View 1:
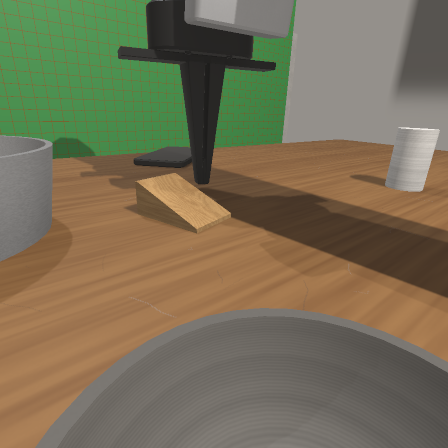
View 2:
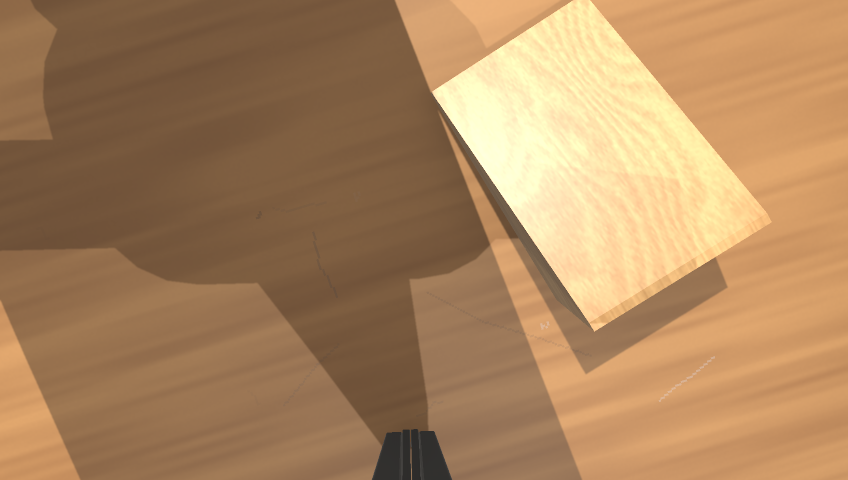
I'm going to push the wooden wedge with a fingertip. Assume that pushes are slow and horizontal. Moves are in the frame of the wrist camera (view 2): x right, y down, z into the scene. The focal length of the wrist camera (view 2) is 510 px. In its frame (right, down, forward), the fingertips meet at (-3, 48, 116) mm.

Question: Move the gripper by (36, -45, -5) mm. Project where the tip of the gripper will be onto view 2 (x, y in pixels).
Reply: (573, 254)

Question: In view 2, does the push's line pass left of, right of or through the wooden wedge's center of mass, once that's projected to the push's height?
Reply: Right of it

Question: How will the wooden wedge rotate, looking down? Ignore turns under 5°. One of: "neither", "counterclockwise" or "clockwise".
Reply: counterclockwise

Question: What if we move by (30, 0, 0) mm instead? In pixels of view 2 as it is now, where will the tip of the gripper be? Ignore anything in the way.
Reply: (544, 451)

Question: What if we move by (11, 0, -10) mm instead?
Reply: (462, 470)
